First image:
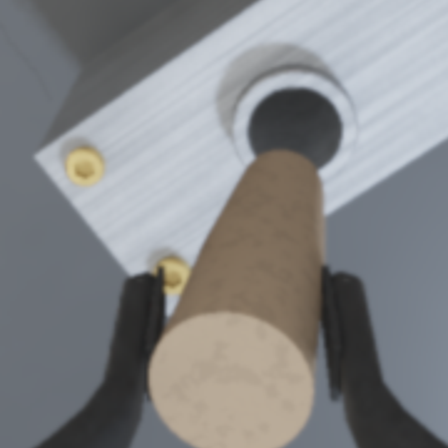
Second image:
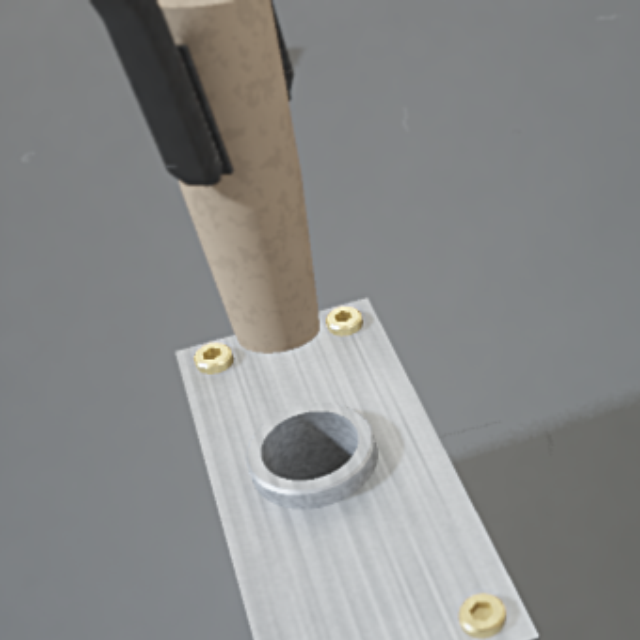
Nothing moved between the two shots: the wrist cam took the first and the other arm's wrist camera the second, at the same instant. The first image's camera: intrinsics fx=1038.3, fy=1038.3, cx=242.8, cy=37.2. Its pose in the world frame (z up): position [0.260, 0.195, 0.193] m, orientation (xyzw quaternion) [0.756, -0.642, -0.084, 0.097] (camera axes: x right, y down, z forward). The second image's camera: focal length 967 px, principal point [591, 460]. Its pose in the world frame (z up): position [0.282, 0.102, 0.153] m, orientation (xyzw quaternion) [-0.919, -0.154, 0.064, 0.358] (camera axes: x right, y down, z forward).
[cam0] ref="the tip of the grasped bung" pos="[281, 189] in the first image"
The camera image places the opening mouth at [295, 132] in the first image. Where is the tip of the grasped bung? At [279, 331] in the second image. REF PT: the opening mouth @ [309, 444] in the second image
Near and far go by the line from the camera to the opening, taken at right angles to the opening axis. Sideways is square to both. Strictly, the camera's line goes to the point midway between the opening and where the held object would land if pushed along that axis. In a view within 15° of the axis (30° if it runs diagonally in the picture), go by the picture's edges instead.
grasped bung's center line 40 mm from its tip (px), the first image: [233, 372]
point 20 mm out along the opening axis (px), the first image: [302, 186]
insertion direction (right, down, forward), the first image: [0.00, -0.25, 0.97]
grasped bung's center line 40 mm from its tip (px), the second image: [200, 9]
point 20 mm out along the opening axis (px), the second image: [275, 339]
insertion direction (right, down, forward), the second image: [0.01, 0.68, 0.74]
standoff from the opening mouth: 19 mm
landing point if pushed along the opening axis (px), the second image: [310, 431]
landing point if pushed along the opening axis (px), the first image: [277, 137]
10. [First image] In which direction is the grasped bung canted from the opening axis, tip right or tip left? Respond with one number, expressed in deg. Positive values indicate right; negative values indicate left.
+8
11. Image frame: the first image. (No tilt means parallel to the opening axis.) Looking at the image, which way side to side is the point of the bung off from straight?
Right
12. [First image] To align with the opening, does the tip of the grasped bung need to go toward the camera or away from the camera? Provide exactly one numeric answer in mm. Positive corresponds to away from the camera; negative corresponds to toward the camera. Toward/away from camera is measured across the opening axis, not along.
-1
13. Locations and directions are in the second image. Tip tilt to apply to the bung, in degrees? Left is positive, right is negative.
-3°
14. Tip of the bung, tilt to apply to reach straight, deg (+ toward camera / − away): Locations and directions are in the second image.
-7°
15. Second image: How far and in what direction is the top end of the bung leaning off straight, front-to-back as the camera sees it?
7° away from the camera
